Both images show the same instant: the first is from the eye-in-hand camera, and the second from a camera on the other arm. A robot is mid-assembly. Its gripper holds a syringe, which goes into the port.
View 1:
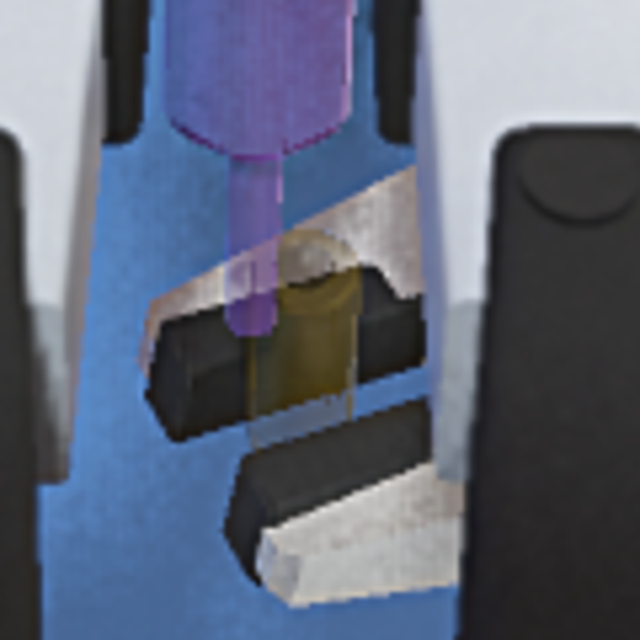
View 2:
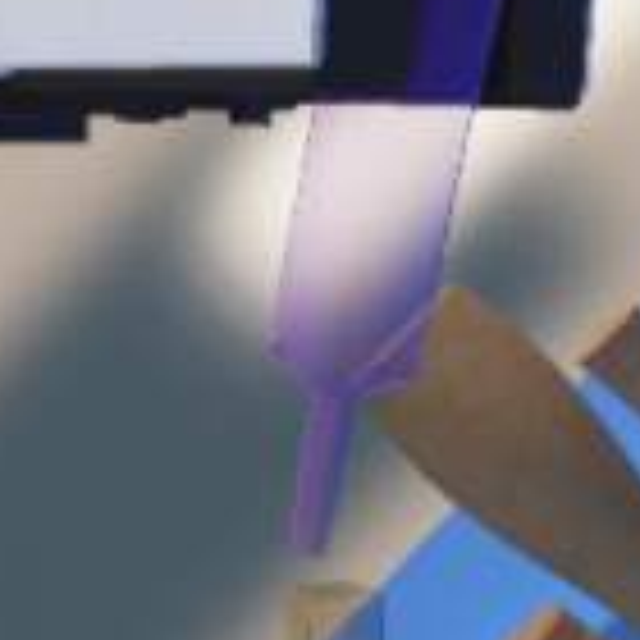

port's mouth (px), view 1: [305, 266]
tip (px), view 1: [250, 322]
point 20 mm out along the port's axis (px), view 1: [313, 33]
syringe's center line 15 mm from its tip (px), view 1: [256, 109]
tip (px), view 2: [309, 549]
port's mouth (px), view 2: [334, 593]
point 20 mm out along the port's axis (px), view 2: [338, 312]
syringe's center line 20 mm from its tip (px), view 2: [355, 293]
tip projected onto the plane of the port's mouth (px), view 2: [309, 568]
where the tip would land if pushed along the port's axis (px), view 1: [250, 338]
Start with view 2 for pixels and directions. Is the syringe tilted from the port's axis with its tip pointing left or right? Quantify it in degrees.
left, 9°
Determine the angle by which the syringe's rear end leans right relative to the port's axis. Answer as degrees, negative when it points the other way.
+9
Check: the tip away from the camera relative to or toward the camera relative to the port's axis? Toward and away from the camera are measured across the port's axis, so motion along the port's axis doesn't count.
away
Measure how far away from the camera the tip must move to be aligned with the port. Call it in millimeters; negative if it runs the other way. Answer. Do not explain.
-6.3
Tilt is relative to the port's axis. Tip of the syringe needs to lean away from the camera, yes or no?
No
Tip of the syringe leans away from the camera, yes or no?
Yes
